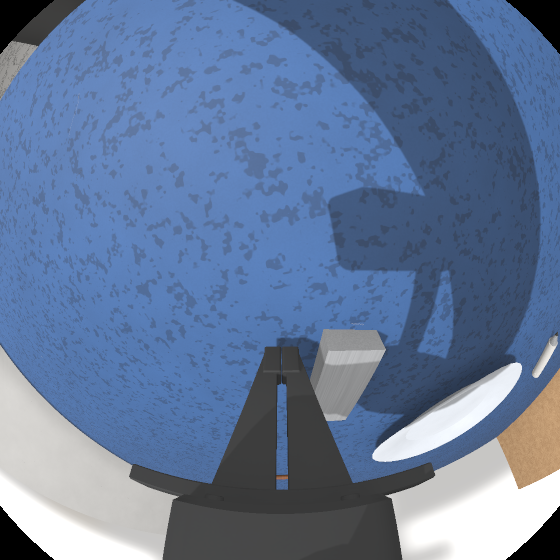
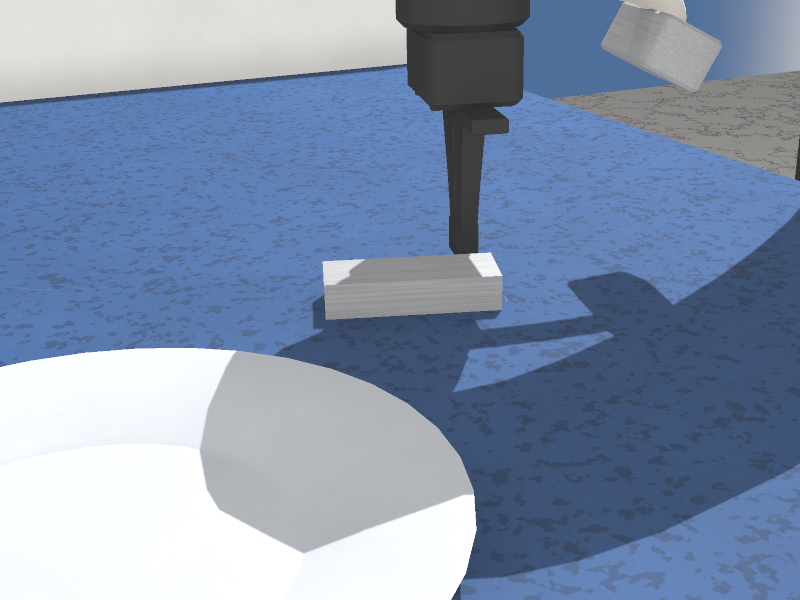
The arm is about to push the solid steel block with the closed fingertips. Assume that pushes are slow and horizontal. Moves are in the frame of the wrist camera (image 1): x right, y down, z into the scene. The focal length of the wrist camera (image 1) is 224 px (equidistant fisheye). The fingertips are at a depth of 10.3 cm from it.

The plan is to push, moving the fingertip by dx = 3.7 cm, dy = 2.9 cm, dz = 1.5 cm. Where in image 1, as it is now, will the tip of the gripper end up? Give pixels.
(344, 387)

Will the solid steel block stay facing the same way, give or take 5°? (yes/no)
no
